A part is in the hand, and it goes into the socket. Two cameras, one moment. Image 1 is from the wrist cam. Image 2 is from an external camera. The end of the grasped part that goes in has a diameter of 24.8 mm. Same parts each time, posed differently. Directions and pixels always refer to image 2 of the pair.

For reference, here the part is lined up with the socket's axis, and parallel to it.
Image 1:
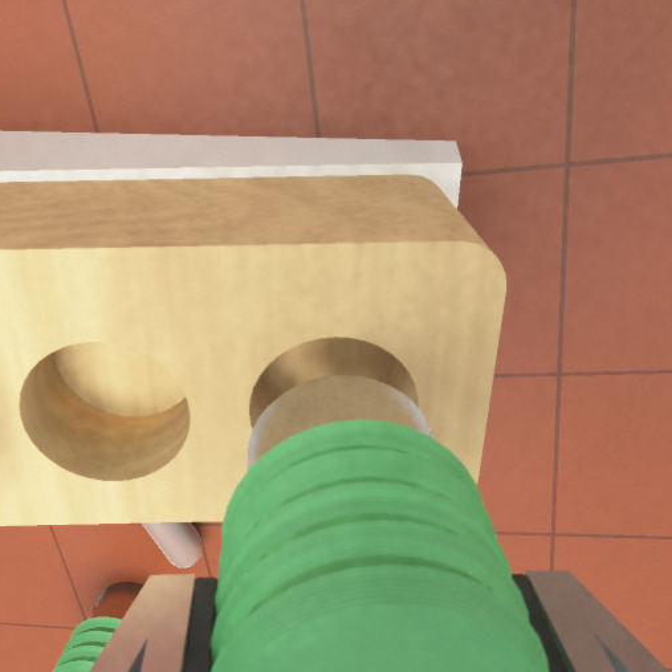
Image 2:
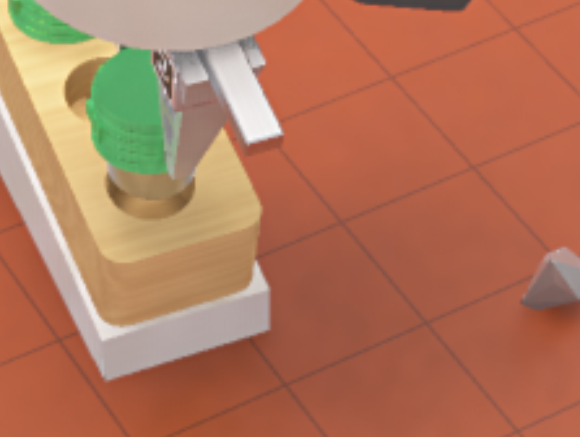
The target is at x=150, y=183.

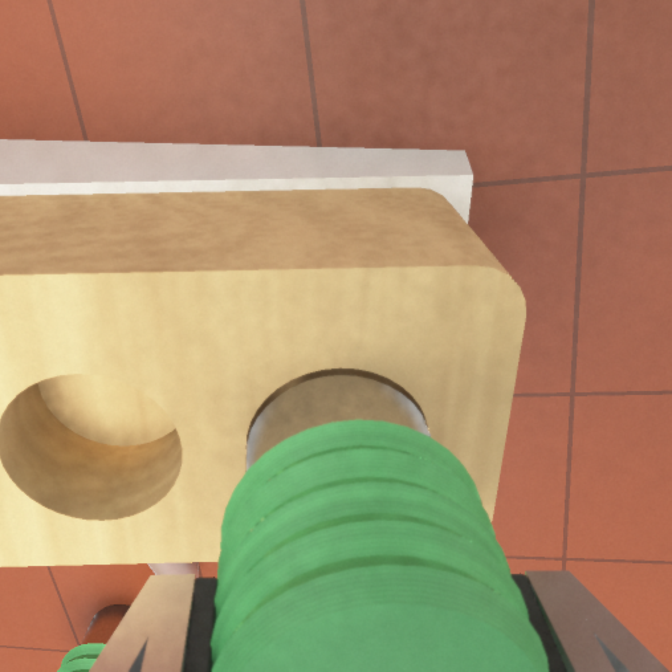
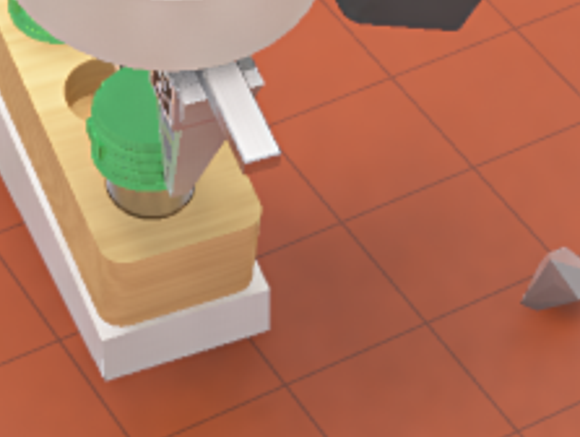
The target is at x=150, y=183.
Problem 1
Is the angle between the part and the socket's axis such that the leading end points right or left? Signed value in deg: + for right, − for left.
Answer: 0
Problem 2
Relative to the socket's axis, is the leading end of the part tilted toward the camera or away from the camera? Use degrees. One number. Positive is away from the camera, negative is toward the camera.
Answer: 0
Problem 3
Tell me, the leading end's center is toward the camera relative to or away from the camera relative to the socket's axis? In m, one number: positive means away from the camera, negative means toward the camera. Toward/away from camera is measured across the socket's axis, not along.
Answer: 0.000
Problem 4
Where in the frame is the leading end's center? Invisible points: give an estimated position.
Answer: x=150, y=181
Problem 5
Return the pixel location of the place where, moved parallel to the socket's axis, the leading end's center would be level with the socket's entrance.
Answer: x=150, y=182

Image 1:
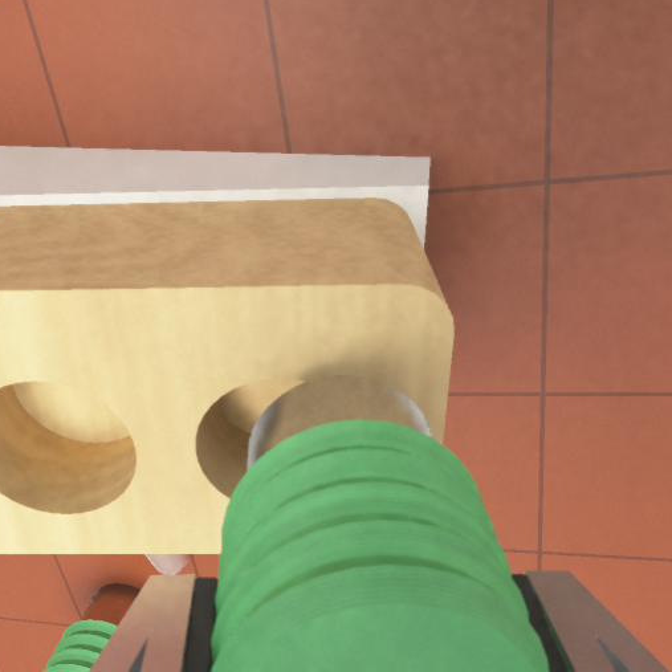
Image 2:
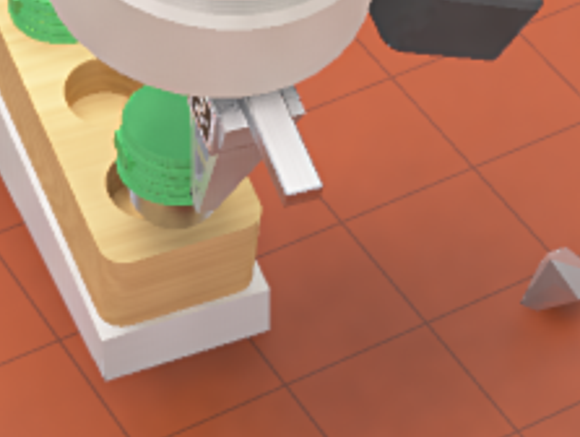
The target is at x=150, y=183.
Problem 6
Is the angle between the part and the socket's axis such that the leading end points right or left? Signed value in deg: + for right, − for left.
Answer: -3
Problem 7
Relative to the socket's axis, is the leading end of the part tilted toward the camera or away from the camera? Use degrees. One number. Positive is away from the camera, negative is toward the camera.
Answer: +1
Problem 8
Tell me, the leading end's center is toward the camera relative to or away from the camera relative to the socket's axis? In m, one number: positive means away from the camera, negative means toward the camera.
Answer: -0.006
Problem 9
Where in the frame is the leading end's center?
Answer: x=173, y=193
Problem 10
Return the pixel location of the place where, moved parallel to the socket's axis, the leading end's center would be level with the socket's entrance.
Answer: x=173, y=201

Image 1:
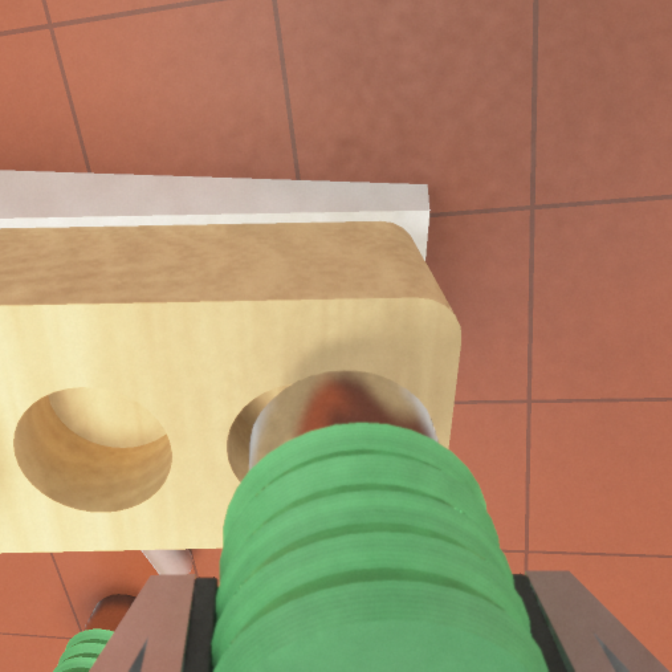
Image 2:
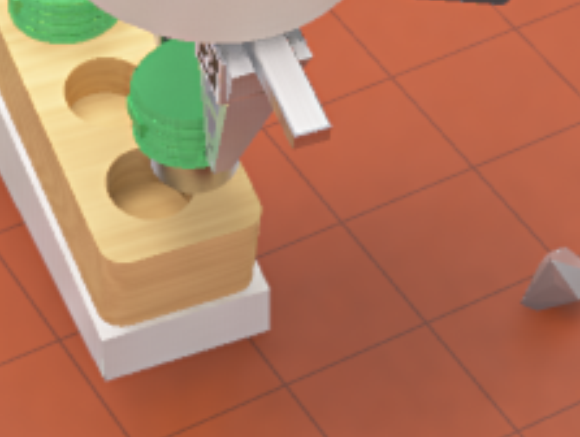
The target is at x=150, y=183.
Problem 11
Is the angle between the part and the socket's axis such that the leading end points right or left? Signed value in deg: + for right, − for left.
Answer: +3
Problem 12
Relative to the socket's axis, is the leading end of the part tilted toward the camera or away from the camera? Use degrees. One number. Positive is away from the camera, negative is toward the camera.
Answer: +1
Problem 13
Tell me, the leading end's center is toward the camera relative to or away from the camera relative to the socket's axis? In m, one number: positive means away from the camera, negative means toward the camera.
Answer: +0.001
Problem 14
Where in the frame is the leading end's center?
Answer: x=194, y=158
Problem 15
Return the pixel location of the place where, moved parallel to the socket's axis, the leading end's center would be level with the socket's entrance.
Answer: x=192, y=184

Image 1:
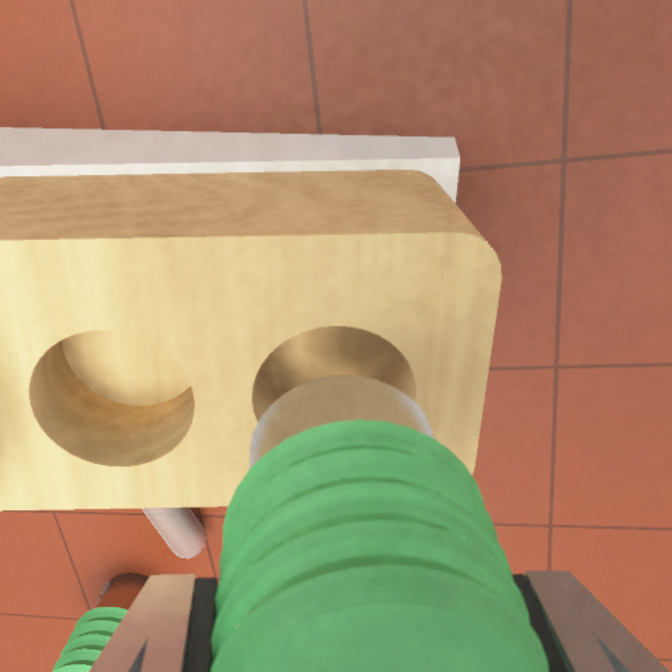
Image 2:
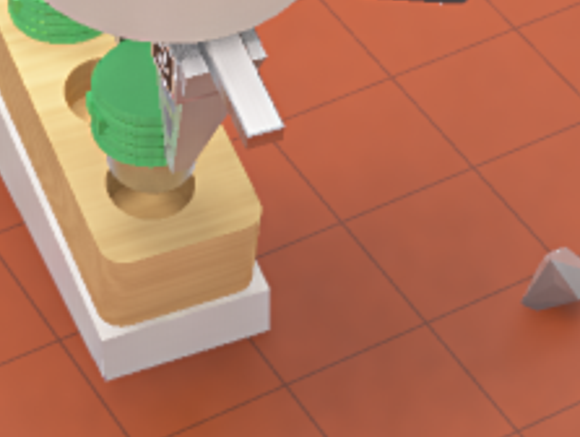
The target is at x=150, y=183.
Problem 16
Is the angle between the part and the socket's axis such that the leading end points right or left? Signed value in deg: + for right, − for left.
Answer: 0
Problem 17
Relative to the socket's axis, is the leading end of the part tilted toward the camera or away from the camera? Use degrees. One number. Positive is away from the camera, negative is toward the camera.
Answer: 0
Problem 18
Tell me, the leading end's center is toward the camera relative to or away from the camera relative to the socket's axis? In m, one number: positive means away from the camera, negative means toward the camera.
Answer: 0.000
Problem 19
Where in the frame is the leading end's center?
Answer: x=151, y=158
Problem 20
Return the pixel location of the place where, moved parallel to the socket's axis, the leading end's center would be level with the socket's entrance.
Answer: x=150, y=183
